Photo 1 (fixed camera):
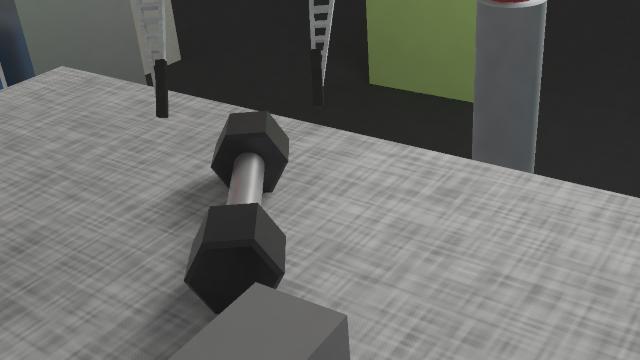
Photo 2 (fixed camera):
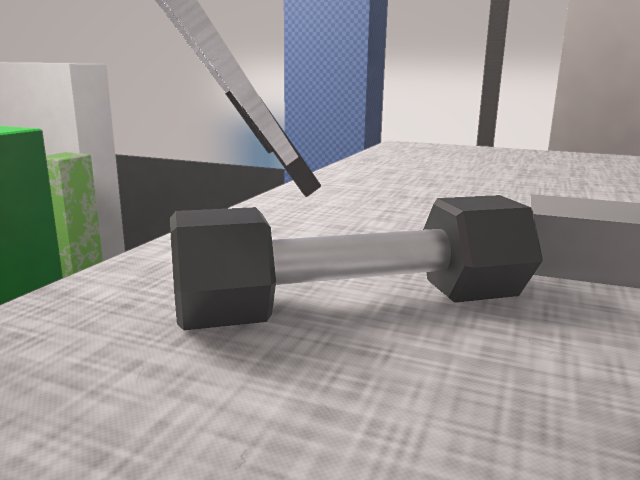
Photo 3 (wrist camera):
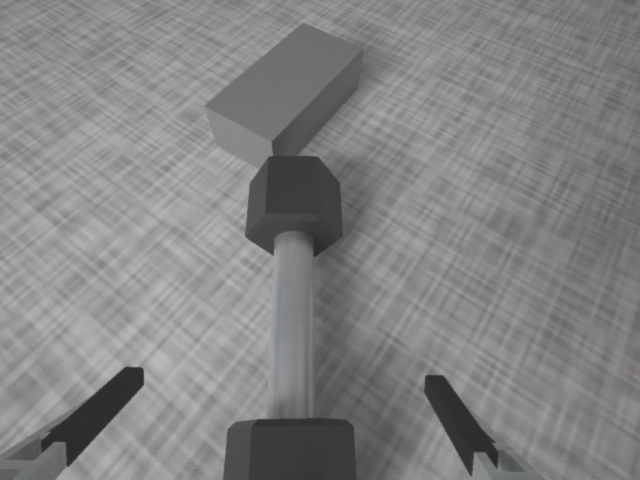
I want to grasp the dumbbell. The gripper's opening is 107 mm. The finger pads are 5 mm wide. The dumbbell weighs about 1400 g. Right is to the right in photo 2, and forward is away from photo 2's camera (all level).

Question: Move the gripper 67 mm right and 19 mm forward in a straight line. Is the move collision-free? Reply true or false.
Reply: true
